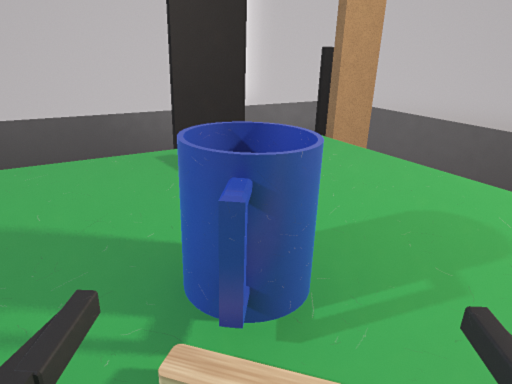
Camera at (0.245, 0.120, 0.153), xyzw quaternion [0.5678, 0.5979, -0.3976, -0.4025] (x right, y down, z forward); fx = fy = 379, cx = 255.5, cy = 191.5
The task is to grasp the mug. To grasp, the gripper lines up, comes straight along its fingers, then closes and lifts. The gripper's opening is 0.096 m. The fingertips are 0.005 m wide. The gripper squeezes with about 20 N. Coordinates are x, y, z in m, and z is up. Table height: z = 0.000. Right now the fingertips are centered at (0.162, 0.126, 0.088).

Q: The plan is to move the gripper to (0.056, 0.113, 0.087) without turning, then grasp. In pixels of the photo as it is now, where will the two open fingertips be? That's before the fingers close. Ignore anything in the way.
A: (159, 175) and (341, 182)

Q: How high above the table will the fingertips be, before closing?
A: 0.087 m

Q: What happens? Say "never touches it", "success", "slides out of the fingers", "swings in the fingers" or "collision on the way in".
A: success
